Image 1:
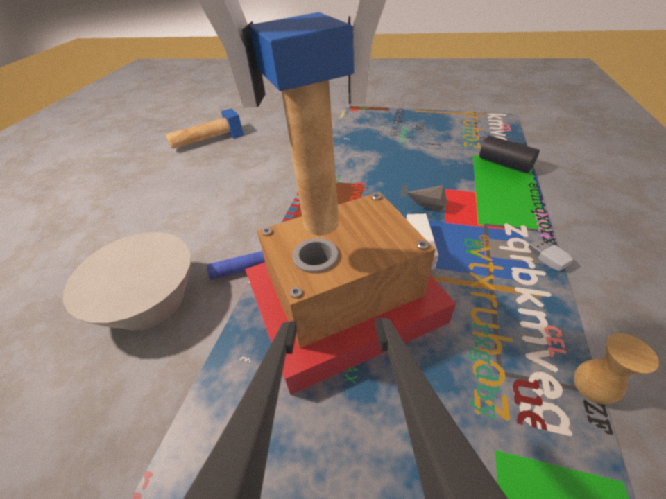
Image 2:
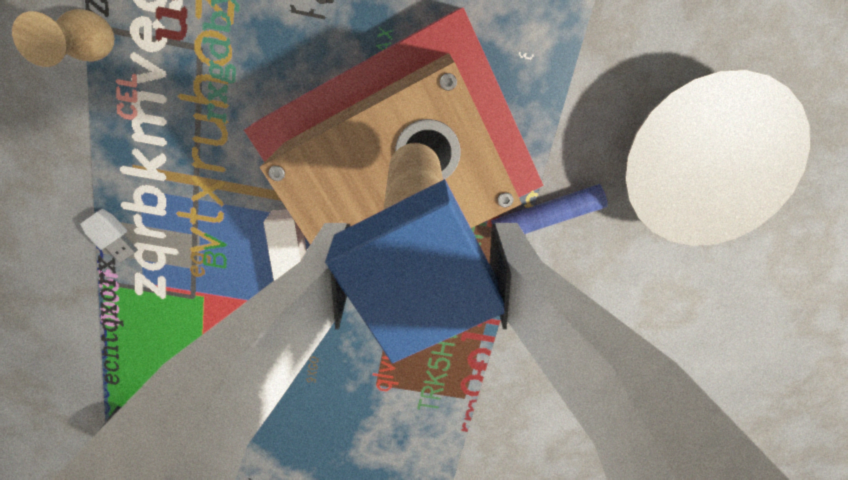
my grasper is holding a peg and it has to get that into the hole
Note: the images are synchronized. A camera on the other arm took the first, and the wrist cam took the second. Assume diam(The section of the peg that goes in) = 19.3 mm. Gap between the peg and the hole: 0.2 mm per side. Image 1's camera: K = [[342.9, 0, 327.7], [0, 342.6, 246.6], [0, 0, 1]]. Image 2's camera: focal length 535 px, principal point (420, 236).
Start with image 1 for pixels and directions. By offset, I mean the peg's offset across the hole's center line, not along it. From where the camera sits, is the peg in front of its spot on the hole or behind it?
in front

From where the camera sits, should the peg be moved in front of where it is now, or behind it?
behind

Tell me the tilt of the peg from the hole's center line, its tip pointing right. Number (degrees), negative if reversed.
1.2

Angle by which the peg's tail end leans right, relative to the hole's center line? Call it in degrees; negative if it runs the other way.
-1.2

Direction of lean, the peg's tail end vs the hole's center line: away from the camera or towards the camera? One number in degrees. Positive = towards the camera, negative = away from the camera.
0.0

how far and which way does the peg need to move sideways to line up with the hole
5.2 mm left

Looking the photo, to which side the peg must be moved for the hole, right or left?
Left
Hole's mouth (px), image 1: (315, 253)
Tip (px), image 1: (321, 226)
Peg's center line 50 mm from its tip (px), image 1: (311, 141)
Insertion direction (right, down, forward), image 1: [0.06, 0.72, 0.70]
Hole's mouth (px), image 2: (427, 153)
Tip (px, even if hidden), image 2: (414, 167)
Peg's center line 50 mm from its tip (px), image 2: (416, 214)
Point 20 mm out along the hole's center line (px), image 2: (428, 166)
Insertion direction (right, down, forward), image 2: [0.00, -0.40, 0.92]
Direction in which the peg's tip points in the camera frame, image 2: [-0.02, -0.39, 0.92]
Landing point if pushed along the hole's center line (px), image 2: (415, 153)
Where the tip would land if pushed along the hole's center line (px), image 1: (324, 253)

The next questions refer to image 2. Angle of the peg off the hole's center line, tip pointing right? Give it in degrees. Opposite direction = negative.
-1.2
